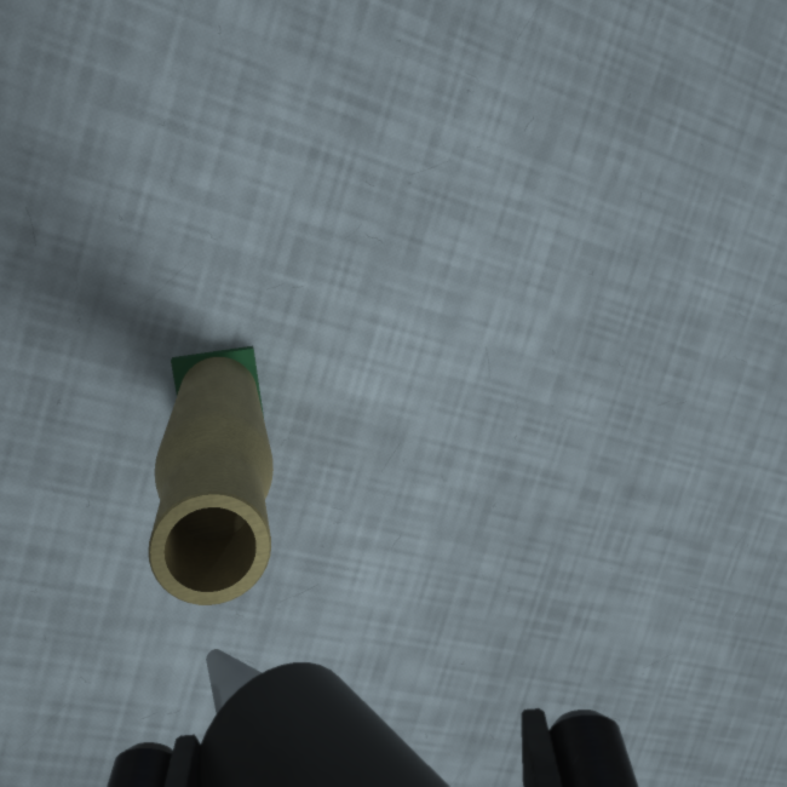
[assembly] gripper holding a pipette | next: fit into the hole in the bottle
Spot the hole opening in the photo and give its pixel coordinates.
(210, 550)
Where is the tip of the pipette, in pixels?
(214, 657)
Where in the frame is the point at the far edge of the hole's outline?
(209, 592)
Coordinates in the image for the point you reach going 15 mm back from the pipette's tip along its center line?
(254, 713)
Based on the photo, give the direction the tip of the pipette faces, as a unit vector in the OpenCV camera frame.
[-0.52, -0.06, 0.85]
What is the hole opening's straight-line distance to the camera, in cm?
12.0 cm
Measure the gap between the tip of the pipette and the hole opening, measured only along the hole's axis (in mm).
22
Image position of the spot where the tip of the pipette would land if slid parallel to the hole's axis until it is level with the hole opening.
(216, 581)
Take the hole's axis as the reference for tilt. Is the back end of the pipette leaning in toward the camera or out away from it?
toward
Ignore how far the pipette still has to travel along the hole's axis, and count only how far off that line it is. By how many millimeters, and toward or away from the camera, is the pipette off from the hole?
6 mm away from the camera.
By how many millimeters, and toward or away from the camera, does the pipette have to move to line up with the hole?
6 mm toward the camera.
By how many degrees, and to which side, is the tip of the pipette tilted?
19° to the left
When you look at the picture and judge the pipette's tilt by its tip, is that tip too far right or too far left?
The tip is too far left.
